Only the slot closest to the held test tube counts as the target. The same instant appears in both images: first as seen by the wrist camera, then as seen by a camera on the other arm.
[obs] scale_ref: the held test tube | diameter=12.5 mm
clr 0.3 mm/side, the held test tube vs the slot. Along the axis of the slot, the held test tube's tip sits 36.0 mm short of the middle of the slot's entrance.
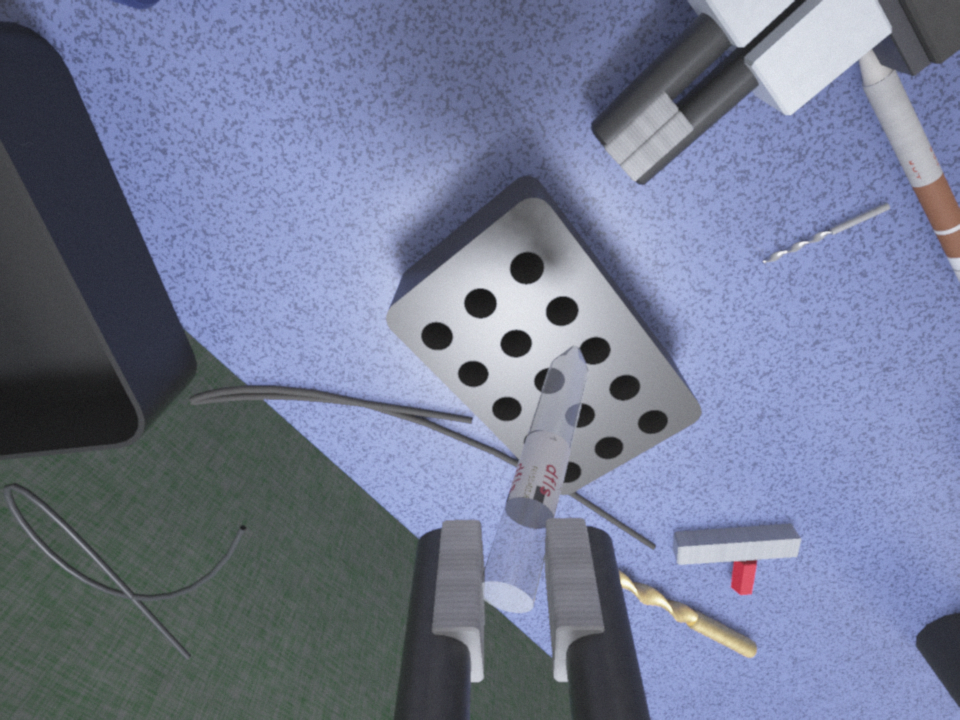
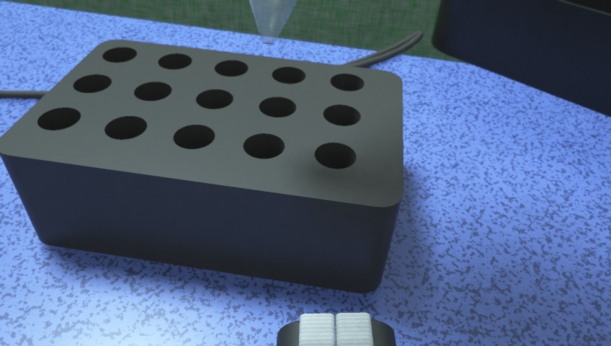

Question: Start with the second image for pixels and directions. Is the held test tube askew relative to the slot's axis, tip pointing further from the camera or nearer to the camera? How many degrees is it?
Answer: 19° nearer
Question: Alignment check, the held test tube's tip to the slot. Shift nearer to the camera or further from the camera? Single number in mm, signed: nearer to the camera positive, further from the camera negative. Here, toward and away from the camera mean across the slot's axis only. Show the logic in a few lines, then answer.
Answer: The second image: tip at (268, 43), slot at (264, 145)
The first image: tip at (574, 349), slot at (562, 311)
Let g be the gap along the axis, d the offset away from the second image's camera, and s the offset to the right in the second image
s ≈ 1.3 mm
In the second image it looks 27.3 mm out along the axis: 0.79 g + 0.61 d = 27.3
In the first image it looks 0.8 mm across the axis (right is positive): -0.83 d - 0.55 s = 0.8
Solving: g = 36.0 mm, d = -1.8 mm
Answer: -1.8
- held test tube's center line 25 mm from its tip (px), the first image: (560, 399)
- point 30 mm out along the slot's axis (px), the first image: (571, 346)
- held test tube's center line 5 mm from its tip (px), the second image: (270, 23)
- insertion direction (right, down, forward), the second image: [-0.05, 0.75, 0.66]
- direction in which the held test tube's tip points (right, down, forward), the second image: [-0.12, 0.92, 0.36]
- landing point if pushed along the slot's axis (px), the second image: (268, 149)
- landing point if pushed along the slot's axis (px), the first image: (562, 306)
